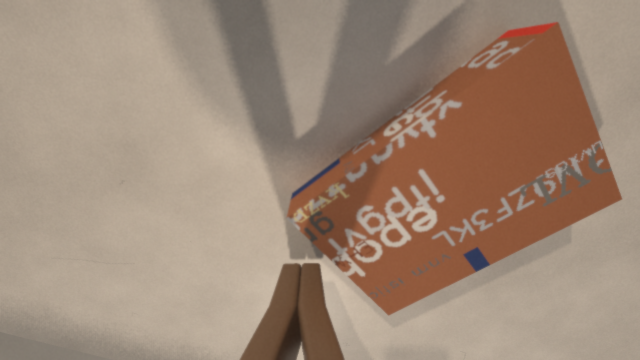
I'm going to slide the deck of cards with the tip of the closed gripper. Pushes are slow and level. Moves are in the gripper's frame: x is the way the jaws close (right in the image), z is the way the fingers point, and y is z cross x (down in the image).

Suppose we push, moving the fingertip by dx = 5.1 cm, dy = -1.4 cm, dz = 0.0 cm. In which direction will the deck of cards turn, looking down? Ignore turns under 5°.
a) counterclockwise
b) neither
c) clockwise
a
